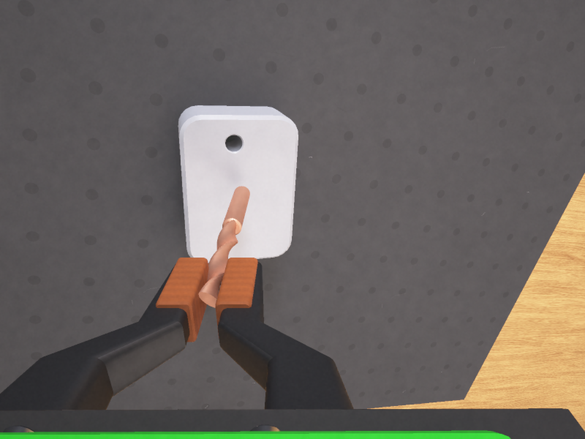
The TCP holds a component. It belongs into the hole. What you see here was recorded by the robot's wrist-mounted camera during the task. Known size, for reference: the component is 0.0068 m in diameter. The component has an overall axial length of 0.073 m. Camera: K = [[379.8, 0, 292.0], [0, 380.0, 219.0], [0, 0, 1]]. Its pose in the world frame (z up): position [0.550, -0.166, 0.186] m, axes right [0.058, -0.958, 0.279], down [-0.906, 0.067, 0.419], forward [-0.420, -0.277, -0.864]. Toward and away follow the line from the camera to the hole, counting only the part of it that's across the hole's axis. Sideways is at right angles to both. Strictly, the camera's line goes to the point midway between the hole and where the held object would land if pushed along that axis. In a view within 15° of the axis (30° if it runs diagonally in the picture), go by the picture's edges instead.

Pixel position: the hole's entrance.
[234, 143]
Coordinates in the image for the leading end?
[242, 192]
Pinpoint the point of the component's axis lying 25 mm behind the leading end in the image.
[234, 218]
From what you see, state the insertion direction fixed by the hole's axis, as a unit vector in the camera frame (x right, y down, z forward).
[-0.28, -0.42, 0.86]
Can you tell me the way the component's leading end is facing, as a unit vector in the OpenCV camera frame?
[-0.01, -0.44, 0.90]
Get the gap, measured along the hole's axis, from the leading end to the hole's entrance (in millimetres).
8
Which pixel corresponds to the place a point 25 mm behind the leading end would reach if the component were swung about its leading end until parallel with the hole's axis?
[253, 216]
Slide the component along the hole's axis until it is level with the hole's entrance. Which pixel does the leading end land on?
[239, 186]
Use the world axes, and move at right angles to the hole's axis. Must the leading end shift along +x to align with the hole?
yes
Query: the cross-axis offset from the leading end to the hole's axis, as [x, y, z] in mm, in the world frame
[19.2, 2.2, 0.0]
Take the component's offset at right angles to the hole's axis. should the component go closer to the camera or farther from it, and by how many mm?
closer to the camera, 18 mm
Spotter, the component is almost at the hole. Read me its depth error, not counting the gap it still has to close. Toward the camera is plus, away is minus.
-18 mm
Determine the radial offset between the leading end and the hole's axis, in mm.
19
